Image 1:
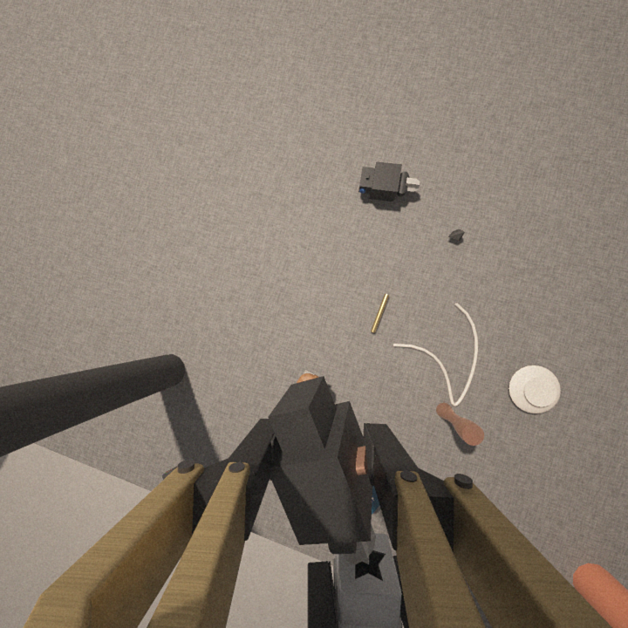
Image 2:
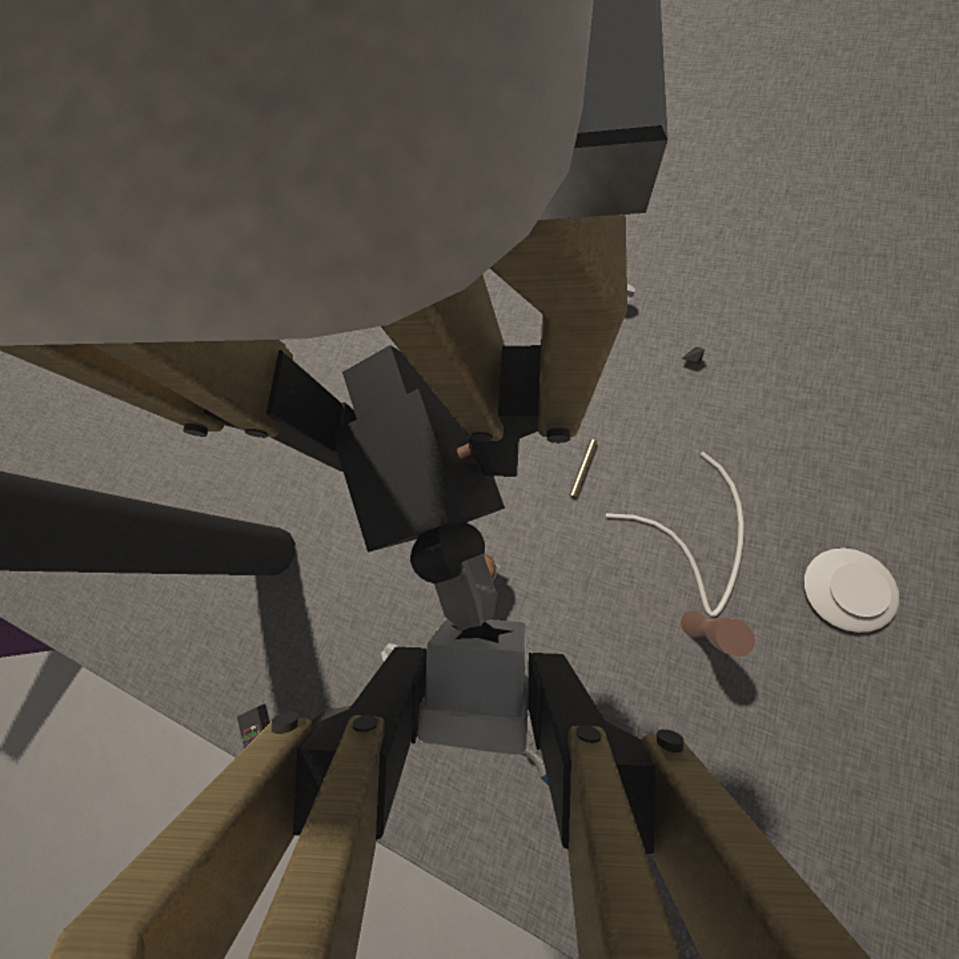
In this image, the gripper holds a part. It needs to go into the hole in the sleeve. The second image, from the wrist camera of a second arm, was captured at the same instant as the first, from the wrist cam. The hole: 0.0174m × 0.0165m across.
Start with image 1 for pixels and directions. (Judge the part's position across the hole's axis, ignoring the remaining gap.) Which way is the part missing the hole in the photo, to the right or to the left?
It's missing it to the left.

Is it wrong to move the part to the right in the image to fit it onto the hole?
No

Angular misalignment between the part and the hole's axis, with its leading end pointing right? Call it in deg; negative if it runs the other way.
22

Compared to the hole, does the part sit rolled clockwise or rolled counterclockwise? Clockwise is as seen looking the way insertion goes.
Clockwise

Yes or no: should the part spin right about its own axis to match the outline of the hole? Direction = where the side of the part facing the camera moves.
Yes
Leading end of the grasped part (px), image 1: (362, 553)
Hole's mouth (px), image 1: (366, 559)
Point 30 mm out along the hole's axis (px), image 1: (369, 500)
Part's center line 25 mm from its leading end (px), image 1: (343, 506)
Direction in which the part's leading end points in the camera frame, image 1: [0.35, 0.93, 0.10]
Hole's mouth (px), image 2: (480, 631)
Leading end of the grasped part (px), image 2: (475, 623)
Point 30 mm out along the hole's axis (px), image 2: (485, 525)
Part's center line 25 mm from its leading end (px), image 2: (448, 540)
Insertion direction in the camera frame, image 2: [-0.04, 1.00, -0.06]
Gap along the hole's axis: 2.0 mm
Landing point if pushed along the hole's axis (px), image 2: (475, 630)
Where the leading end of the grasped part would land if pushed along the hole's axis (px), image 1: (362, 557)
